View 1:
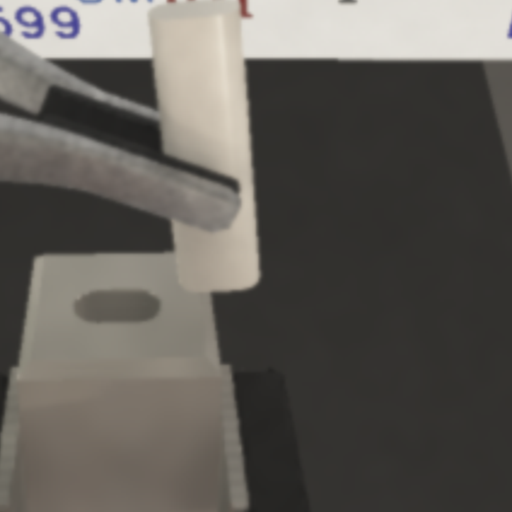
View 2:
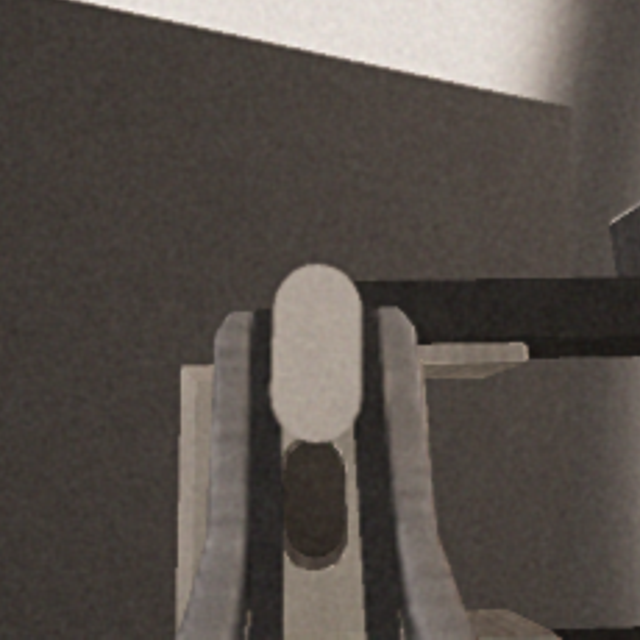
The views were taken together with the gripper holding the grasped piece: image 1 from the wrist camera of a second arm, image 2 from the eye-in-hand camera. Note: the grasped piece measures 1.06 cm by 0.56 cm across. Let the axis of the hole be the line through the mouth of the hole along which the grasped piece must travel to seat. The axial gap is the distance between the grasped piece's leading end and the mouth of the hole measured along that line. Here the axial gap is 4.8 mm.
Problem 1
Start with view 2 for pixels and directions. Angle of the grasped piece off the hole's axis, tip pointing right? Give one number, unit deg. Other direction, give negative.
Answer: 0

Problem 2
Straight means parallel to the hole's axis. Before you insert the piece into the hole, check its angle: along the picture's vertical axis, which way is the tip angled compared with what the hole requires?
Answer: Up

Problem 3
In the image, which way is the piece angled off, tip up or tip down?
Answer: Tip up

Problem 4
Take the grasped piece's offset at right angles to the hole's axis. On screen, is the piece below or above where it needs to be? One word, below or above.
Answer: above

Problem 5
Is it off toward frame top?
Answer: Yes

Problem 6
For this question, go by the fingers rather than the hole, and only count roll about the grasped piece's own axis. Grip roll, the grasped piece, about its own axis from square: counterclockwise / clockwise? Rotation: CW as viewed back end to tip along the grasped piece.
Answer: clockwise
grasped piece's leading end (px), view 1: [218, 277]
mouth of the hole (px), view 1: [117, 305]
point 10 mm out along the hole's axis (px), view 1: [115, 243]
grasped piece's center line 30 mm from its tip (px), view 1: [199, 71]
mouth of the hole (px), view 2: [313, 502]
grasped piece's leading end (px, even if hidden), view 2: [315, 349]
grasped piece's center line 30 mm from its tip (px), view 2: [316, 350]
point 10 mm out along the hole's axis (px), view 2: [312, 505]
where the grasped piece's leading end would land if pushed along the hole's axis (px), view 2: [315, 354]
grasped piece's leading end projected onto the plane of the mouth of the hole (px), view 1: [218, 306]

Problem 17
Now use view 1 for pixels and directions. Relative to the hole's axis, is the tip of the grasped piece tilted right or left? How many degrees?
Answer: right, 6 degrees

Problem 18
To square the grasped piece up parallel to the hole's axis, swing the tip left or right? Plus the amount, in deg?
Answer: left, 6 degrees

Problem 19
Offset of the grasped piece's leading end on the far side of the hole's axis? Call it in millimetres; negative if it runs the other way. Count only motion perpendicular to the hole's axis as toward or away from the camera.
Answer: 0
